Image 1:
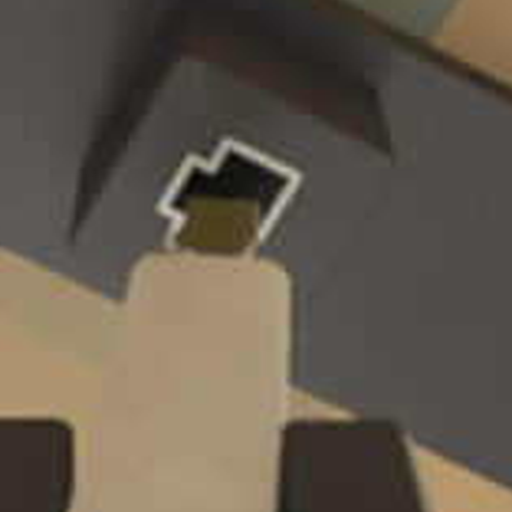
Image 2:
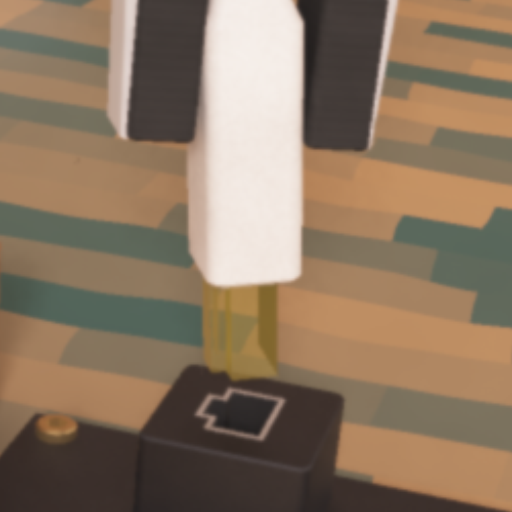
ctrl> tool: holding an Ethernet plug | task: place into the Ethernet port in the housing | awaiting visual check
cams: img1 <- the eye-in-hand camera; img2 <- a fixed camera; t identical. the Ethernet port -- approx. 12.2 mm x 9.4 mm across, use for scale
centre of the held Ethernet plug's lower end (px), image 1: [223, 254]
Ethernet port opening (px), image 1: [231, 210]
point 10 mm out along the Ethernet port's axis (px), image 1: [233, 262]
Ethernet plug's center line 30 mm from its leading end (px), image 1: [194, 439]
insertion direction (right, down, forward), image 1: [0.04, -0.31, 0.95]
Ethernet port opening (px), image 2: [245, 413]
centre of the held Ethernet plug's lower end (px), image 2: [244, 362]
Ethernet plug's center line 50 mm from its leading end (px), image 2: [242, 17]
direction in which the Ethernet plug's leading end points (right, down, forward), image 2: [-0.03, 0.91, 0.42]
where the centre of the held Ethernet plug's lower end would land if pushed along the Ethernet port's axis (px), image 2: [239, 414]
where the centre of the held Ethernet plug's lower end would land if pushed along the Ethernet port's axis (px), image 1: [221, 210]

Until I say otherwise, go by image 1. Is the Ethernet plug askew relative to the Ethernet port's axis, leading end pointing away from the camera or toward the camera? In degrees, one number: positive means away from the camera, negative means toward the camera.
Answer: +3

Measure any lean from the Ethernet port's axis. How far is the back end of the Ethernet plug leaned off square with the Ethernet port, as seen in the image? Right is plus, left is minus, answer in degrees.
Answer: -5°

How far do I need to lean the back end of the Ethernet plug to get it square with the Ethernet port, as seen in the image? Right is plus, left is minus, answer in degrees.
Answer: 5°

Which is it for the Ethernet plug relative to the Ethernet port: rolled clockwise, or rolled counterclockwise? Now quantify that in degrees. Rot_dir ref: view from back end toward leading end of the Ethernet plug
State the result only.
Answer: counterclockwise, 28°

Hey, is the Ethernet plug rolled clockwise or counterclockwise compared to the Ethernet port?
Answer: counterclockwise
